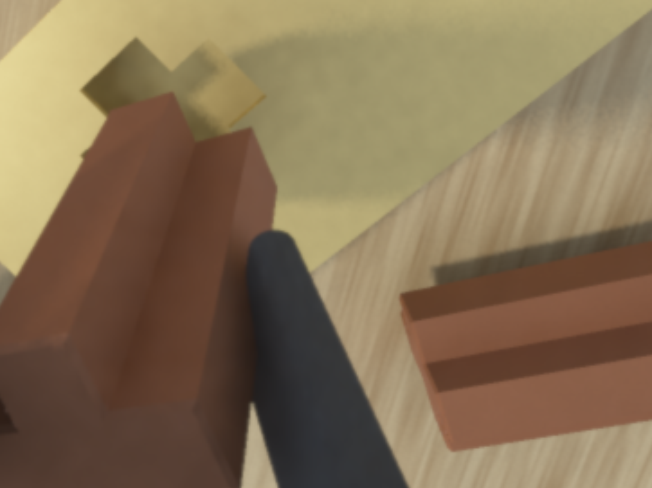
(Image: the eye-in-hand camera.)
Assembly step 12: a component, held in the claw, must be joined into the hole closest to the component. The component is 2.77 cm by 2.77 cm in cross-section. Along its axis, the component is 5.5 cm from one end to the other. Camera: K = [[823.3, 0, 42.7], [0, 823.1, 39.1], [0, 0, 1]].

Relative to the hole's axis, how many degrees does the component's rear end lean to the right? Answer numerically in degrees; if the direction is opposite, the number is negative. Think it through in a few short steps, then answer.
Tip at [178, 177]
50 mm back along its center line: [94, 424]
If it were straight, that would be at [163, 373]
The difference has a component of 64.5 px to the left
At about 10.36 px/mm, that's 64.5 / 10.36 = 6.2 mm
Its rear end leans asin(6.2 / 50) = 7° that way, so its tip points to the right
Final answer: -7
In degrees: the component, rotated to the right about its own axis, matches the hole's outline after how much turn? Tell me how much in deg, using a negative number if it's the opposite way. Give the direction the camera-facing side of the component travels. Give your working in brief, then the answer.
Across its tip, its midline runs from [101, 197] to [261, 156]
Matched to the hole, that would run from [119, 222] to [242, 128]
So it's rolled about 22° to the right
Final answer: -22
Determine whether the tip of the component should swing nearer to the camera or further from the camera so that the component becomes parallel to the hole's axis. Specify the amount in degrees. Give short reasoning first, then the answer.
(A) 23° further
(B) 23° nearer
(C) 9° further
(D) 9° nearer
Tip at [178, 177]
50 mm back along its center line: [94, 424]
If it were straight, that would be at [163, 373]
The difference has a component of 68.3 px further from the camera
At about 8.98 px/mm, that's 68.3 / 8.98 = 7.6 mm
Its rear end leans asin(7.6 / 50) = 9° that way, so its tip points nearer to the camera
Final answer: C
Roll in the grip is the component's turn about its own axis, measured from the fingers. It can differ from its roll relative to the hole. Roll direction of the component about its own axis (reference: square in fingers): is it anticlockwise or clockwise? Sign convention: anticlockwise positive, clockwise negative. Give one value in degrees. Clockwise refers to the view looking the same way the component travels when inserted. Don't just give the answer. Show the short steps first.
Across its tip, its midline runs from [101, 197] to [261, 156]
Square in the fingers, that would run from [94, 164] to [266, 192]
So it's rolled about 26° anticlockwise
Final answer: 26
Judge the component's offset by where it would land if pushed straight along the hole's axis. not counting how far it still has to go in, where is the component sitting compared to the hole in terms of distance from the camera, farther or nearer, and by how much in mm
farther, 1.7 mm
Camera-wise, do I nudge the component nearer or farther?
nearer
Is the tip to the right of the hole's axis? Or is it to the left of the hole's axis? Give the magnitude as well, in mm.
2.0 mm right
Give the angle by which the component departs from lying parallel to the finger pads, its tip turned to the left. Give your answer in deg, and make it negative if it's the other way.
-18
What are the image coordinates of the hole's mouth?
[170, 126]
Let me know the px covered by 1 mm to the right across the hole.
5.8
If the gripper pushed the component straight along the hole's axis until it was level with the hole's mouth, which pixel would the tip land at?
[181, 137]
